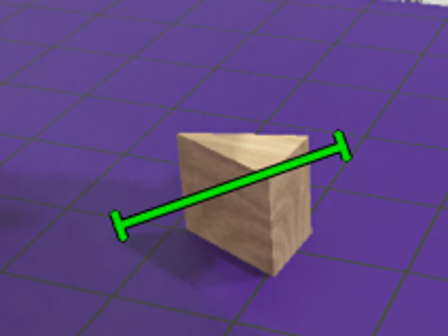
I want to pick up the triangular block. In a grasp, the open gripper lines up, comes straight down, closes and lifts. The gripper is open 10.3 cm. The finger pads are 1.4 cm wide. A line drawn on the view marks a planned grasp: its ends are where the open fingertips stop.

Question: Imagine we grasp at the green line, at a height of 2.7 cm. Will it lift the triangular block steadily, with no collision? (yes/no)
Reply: yes
